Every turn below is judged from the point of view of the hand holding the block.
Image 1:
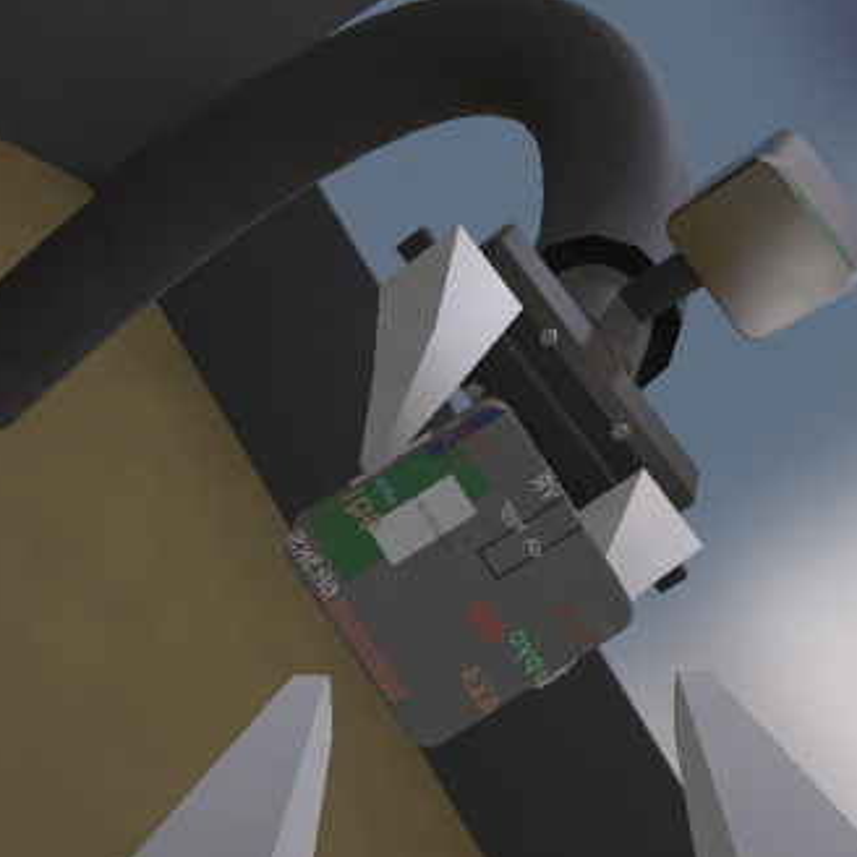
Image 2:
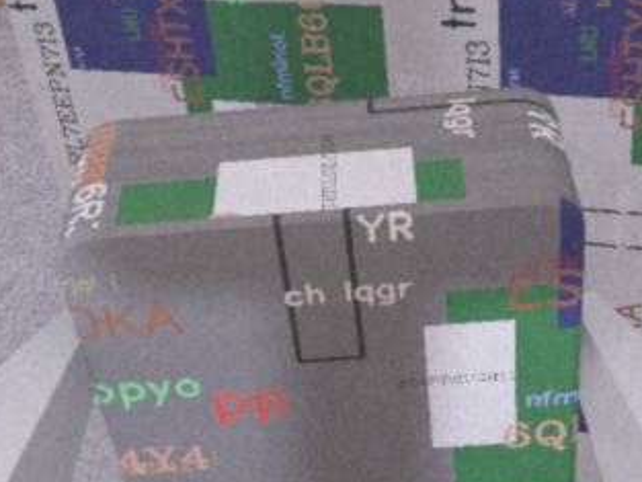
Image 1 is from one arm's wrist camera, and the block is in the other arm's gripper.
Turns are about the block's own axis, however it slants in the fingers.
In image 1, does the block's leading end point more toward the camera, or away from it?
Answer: toward
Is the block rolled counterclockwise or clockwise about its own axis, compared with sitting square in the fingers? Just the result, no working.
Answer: counterclockwise
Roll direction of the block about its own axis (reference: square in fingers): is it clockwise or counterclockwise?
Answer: counterclockwise
